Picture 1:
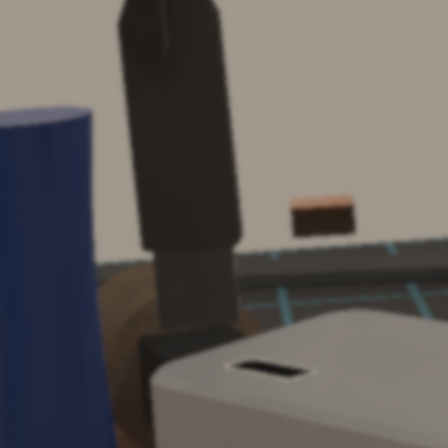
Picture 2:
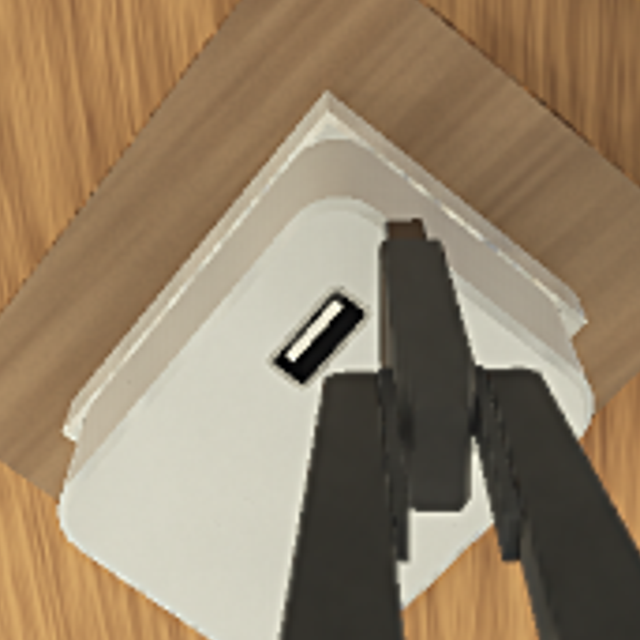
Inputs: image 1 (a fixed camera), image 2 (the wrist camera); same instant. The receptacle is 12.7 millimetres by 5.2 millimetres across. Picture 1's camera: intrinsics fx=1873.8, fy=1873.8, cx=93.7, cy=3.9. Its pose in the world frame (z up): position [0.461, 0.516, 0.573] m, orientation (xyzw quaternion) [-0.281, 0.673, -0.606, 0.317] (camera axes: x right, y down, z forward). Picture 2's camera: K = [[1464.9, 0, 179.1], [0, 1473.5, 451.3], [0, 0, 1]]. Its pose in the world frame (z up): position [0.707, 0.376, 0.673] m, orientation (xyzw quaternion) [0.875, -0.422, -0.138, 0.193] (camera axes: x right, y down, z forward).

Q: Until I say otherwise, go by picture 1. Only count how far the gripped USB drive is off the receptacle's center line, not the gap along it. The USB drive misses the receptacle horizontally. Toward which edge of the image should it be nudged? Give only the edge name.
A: right

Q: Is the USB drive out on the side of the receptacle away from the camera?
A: Yes

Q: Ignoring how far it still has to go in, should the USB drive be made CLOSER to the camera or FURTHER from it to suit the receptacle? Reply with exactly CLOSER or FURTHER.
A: CLOSER

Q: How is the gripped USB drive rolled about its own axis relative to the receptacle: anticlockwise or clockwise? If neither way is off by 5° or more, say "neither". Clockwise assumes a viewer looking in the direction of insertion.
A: Anticlockwise

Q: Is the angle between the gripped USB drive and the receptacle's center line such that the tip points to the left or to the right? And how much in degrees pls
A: 1° right

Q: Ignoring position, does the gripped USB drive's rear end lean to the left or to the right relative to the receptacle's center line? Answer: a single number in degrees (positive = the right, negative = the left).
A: -1
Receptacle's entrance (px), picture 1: (270, 369)
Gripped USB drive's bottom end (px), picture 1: (201, 323)
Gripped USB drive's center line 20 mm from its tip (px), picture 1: (187, 192)
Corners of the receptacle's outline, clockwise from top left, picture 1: (226, 366), (251, 358), (314, 371), (289, 379)
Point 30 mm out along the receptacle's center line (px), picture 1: (253, 163)
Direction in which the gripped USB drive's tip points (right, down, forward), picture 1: [0.11, 0.99, 0.06]
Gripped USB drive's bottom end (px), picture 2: (403, 267)
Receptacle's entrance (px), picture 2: (319, 338)
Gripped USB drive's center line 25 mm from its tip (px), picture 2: (417, 345)
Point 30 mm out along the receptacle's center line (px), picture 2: (321, 445)
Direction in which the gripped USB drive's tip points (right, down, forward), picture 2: [0.08, -0.43, 0.90]
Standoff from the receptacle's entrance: 5 mm
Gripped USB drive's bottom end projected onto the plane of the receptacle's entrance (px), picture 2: (401, 254)
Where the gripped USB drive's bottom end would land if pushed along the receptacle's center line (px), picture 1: (204, 353)

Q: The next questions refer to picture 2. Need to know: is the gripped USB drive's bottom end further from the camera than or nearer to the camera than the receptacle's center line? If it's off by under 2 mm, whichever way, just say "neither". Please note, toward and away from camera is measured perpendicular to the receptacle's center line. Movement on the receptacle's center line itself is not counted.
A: Nearer

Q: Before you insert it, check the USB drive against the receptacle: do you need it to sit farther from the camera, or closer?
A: Farther
